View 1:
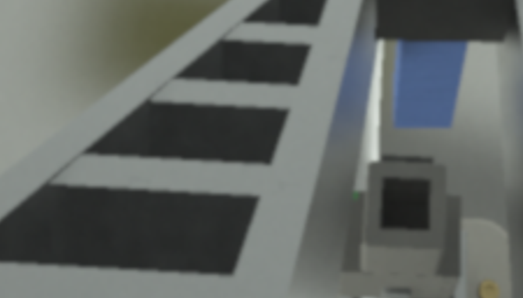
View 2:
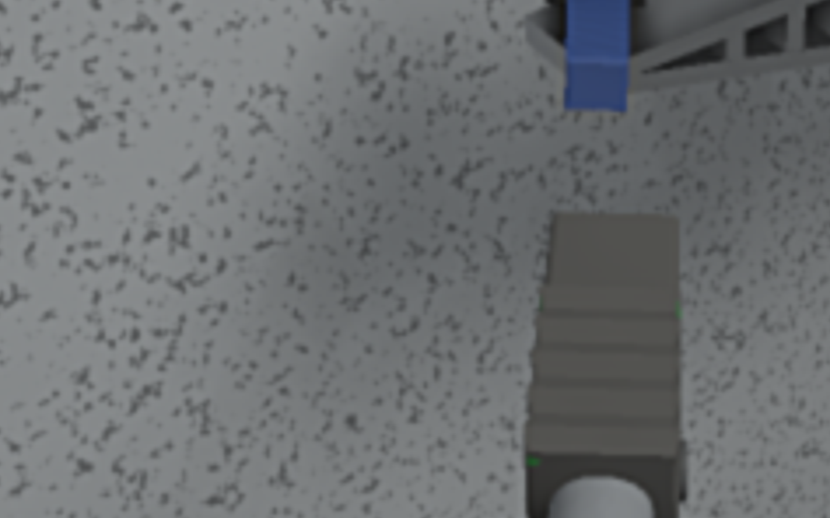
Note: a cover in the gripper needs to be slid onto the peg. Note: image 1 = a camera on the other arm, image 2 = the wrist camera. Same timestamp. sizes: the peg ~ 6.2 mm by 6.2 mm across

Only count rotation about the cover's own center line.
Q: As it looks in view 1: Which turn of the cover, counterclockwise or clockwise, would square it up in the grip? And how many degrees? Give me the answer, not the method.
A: 0°
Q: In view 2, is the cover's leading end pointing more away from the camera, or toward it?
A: away
